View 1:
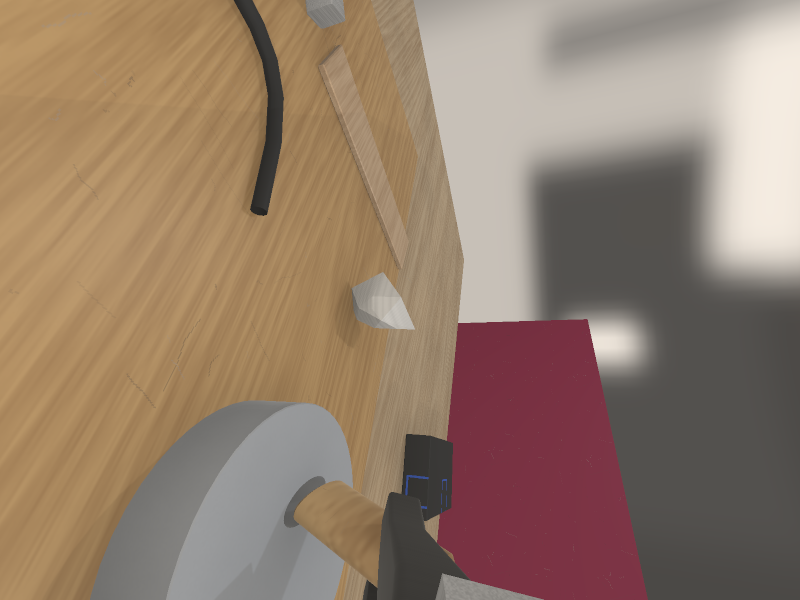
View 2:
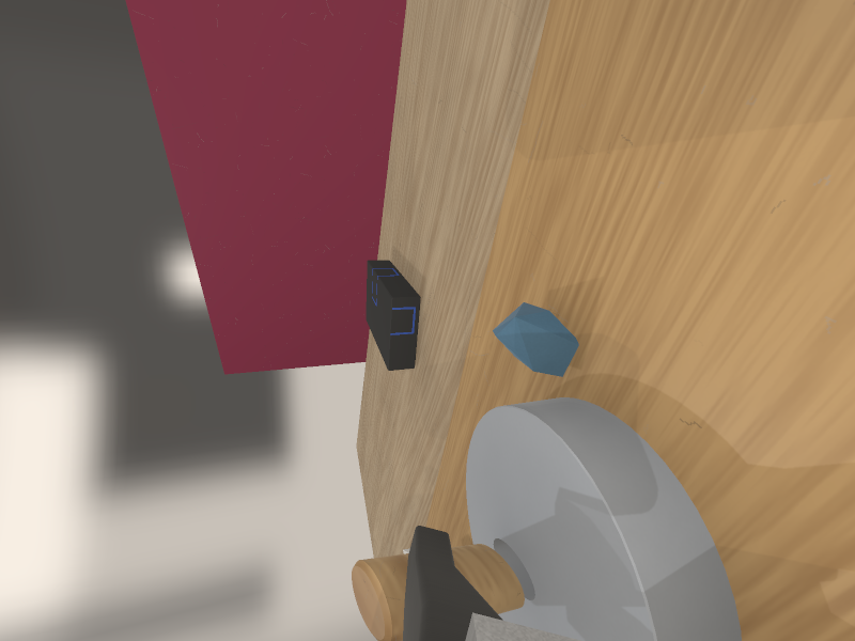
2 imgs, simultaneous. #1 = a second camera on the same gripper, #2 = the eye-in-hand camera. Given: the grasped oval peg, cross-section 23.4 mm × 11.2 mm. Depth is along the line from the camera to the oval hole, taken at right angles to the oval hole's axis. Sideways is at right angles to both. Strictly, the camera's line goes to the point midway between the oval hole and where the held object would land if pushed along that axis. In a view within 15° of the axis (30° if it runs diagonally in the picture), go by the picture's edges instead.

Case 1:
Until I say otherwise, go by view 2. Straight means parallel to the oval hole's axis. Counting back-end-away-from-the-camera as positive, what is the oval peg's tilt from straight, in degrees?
-20 degrees
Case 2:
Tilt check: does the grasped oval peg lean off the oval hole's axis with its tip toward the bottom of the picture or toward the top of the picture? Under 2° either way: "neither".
Down
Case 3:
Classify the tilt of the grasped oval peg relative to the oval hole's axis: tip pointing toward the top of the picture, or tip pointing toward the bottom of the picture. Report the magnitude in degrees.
Down, 3°
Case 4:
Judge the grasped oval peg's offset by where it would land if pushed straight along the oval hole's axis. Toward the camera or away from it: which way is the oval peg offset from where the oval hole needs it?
Away
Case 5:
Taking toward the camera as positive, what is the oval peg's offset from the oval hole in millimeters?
-0.9 mm
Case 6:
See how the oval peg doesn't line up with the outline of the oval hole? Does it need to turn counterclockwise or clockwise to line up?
counterclockwise
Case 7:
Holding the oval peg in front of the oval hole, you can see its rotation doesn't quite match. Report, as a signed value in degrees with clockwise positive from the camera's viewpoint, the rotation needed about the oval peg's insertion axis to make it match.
-5 degrees
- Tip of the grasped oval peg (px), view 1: (318, 498)
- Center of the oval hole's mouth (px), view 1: (306, 500)
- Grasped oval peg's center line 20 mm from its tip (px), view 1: (365, 532)
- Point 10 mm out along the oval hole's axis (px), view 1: (333, 504)
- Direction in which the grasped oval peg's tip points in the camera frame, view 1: [-0.82, -0.21, 0.53]
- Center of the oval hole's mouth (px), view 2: (512, 567)
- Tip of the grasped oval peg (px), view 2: (499, 573)
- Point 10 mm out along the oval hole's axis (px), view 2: (483, 575)
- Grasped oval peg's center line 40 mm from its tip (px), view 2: (384, 596)
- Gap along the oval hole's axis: 4.5 mm
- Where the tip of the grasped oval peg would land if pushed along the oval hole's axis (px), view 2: (511, 569)
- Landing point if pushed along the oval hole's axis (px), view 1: (307, 496)
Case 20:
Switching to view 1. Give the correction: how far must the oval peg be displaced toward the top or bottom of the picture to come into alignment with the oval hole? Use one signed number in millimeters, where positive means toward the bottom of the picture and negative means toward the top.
+1.0 mm
